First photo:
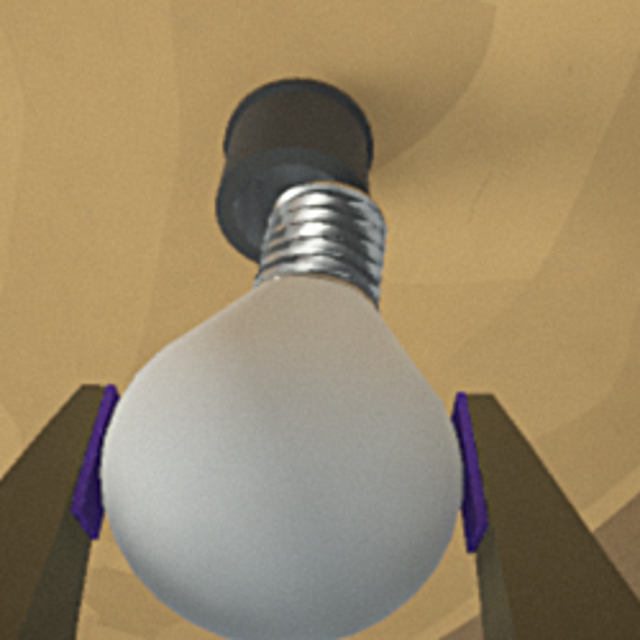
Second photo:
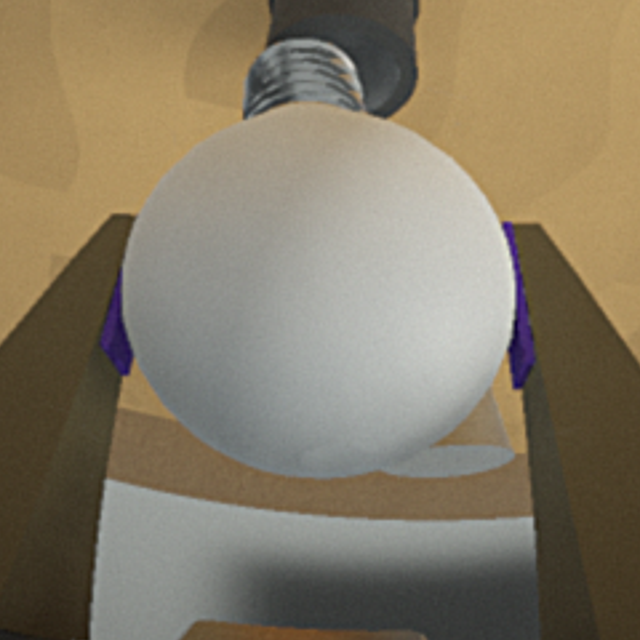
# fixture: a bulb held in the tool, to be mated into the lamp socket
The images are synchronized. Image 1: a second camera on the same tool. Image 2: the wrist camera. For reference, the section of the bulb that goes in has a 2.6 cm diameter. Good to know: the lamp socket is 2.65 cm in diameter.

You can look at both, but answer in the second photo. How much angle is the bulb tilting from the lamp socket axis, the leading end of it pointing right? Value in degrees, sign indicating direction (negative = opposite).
-6
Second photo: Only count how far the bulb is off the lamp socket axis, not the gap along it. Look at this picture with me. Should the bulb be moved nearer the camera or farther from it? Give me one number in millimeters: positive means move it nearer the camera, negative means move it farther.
+1.3 mm
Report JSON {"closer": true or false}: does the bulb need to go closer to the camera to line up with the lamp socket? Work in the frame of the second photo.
{"closer": true}
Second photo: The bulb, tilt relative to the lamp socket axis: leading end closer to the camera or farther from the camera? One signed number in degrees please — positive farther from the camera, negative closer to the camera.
11
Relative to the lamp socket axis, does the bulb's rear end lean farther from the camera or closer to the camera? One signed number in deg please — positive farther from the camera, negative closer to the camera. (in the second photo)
-11
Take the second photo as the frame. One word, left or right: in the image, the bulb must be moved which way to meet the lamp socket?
right
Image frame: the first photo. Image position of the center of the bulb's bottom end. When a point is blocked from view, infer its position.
[329, 220]
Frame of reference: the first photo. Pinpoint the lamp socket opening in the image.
[292, 214]
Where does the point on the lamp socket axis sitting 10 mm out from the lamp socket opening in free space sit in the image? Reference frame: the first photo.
[290, 242]
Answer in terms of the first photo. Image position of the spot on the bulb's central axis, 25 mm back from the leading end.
[313, 313]
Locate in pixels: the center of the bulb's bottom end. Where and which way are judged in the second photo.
[301, 84]
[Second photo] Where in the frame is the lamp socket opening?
[339, 76]
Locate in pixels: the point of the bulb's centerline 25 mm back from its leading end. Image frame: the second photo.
[306, 154]
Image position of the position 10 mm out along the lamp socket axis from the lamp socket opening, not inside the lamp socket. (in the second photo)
[337, 107]
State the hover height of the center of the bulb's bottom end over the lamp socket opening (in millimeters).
2.7
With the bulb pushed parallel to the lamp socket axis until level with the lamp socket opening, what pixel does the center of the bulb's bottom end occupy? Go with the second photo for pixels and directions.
[302, 76]
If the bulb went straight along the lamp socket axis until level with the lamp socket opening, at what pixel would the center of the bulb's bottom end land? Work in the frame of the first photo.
[330, 213]
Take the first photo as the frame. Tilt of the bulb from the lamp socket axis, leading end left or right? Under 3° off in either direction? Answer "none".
Right
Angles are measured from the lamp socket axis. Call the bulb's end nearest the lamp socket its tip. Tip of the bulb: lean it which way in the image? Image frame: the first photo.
Left
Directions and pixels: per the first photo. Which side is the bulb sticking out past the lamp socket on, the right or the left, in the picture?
right
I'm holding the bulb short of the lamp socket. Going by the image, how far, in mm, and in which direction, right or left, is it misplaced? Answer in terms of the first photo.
8.3 mm, right
